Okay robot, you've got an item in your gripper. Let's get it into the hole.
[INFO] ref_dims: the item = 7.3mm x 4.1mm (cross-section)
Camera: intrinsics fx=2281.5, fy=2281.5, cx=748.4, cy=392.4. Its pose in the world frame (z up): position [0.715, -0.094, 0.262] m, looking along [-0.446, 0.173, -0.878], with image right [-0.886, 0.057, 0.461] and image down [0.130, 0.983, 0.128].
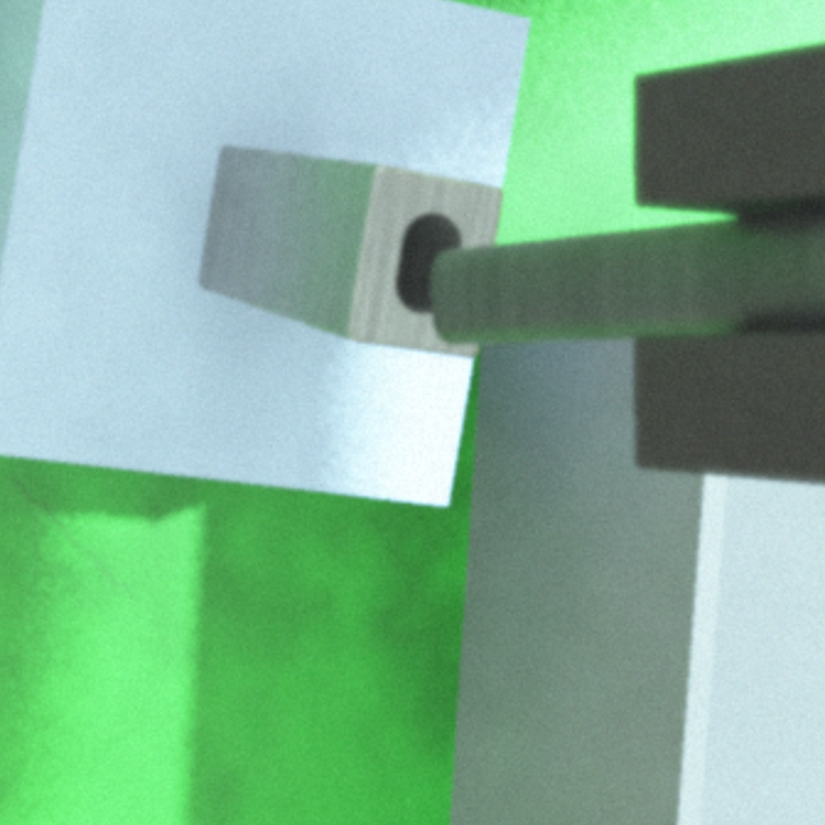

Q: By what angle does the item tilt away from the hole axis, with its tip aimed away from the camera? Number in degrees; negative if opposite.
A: -4
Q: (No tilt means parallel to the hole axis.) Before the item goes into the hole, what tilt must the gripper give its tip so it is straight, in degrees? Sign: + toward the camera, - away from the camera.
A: -4°
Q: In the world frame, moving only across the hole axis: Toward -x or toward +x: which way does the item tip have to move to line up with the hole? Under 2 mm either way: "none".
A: -x
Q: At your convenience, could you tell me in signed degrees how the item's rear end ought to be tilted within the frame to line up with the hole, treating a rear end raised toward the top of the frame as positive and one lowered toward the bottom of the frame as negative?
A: -8°
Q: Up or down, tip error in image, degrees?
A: Down 8°
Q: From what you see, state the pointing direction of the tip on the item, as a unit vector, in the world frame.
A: [0.11, 0.11, -0.99]
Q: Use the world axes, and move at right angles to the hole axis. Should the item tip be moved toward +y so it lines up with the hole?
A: no
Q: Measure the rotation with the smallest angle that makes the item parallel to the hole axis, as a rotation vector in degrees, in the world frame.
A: [-6, 6, 0]
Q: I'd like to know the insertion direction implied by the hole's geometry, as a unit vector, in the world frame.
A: [0.00, 0.00, -1.00]
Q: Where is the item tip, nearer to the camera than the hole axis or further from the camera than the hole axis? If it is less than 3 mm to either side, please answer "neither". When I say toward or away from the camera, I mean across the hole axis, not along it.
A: neither
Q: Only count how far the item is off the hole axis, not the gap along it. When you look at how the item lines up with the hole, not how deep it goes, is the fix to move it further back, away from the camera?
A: Yes
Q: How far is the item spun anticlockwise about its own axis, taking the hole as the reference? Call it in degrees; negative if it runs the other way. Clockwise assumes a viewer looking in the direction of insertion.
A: 8
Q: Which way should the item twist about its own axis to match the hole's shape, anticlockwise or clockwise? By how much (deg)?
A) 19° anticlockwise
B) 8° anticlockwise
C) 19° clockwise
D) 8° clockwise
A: D
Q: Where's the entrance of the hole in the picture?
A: [428, 263]
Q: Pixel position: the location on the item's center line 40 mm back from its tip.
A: [743, 276]
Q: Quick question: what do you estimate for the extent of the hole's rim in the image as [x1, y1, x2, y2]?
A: [395, 212, 462, 314]
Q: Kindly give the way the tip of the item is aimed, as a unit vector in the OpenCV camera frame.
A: [-0.54, 0.00, 0.84]
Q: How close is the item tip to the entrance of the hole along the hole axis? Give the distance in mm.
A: 13 mm
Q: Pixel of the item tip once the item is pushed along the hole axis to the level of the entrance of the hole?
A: [401, 282]
